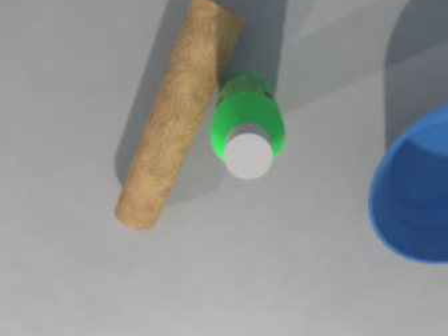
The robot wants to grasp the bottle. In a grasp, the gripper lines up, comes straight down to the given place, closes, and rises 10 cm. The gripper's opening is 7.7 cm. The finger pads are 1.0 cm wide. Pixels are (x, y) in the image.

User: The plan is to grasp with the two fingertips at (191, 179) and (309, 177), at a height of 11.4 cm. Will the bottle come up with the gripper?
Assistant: No
